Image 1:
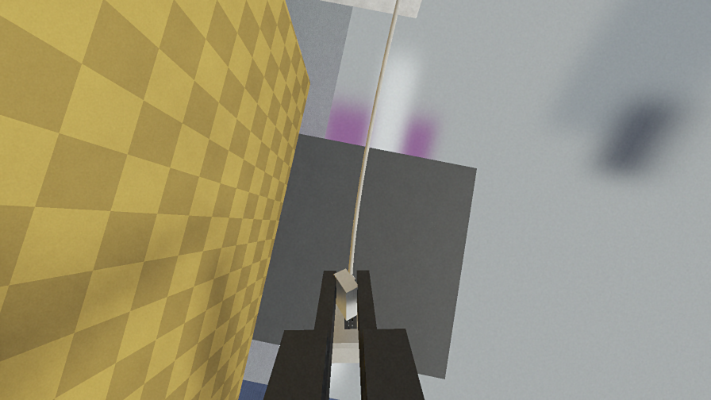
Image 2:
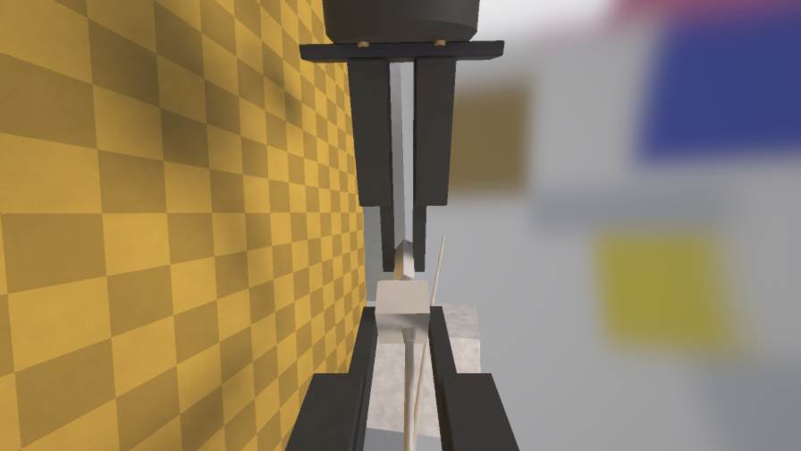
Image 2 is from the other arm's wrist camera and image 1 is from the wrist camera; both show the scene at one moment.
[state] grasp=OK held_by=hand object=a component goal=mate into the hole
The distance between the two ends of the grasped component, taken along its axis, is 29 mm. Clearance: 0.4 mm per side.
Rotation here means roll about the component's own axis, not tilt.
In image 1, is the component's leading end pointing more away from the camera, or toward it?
away
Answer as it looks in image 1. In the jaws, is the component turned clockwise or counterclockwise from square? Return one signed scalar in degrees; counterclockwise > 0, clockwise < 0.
30.5
